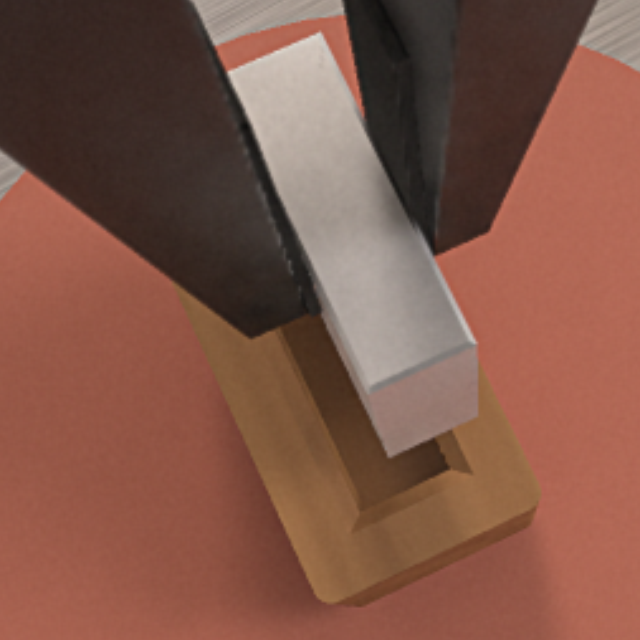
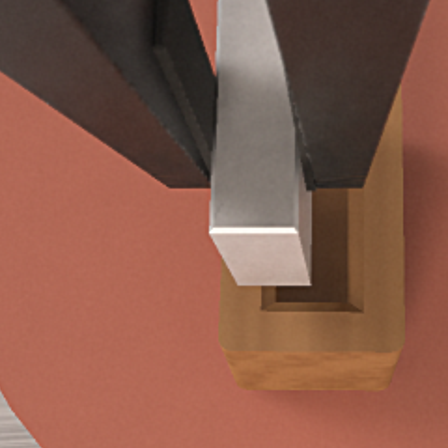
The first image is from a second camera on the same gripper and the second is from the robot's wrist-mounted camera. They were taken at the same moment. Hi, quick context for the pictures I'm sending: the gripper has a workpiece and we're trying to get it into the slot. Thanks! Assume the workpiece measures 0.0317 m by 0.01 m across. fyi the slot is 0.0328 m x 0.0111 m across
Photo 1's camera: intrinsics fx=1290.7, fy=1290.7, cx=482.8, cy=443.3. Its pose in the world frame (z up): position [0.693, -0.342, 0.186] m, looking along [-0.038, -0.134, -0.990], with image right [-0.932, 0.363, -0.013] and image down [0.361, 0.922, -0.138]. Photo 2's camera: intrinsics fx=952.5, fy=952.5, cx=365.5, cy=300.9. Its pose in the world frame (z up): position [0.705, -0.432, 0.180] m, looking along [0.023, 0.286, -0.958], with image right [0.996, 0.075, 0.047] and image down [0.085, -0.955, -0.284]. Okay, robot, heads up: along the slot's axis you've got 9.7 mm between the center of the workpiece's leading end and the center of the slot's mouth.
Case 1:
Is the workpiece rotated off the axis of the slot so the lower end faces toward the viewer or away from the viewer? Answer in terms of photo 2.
Away
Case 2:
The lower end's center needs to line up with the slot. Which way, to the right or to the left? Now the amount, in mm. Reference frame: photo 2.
5.3 mm right
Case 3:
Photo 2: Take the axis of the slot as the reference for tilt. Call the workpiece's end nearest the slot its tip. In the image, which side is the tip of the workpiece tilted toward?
Right
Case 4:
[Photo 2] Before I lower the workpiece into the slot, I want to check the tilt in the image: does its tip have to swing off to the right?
No
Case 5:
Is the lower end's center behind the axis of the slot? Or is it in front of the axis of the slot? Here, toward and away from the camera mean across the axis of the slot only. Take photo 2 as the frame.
In front
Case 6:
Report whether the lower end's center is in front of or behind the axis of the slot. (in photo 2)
In front
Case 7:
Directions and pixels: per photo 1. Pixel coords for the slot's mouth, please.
[341, 356]
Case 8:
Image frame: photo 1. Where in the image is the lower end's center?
[369, 303]
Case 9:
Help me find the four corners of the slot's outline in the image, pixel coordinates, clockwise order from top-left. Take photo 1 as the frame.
[235, 248], [324, 206], [449, 467], [358, 510]
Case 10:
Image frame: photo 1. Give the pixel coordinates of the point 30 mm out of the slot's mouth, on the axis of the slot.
[299, 286]
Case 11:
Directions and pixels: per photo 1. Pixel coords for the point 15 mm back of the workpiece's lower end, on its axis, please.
[355, 251]
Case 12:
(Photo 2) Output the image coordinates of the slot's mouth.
[314, 195]
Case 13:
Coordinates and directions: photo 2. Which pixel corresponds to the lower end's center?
[277, 177]
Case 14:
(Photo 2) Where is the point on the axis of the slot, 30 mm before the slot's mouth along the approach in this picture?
[312, 98]
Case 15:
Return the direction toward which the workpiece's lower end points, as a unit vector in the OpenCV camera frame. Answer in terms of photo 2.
[0.00, 0.22, 0.98]
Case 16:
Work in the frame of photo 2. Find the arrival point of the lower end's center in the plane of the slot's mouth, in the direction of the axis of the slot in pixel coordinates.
[279, 203]
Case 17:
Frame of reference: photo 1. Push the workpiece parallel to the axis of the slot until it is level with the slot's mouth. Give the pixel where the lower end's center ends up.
[377, 325]
